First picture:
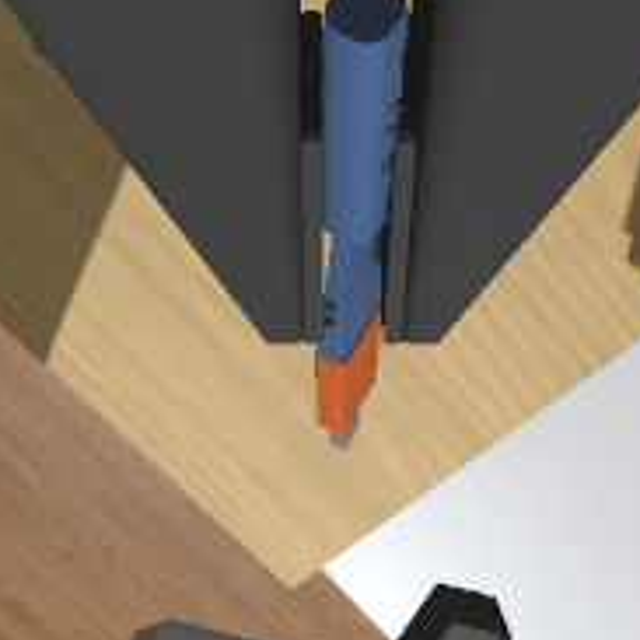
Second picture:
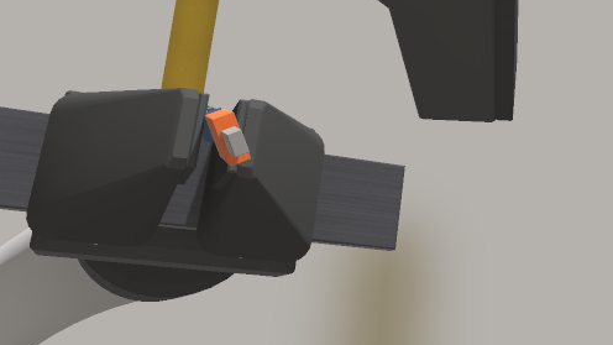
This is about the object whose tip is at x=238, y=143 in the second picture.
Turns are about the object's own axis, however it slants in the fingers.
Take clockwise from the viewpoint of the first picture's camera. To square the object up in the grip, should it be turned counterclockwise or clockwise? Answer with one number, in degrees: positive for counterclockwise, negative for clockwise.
30
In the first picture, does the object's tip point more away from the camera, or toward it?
away
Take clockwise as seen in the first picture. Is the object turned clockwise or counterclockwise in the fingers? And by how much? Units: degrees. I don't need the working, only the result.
30° clockwise
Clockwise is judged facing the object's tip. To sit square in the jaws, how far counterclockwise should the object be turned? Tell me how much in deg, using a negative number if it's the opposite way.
-30
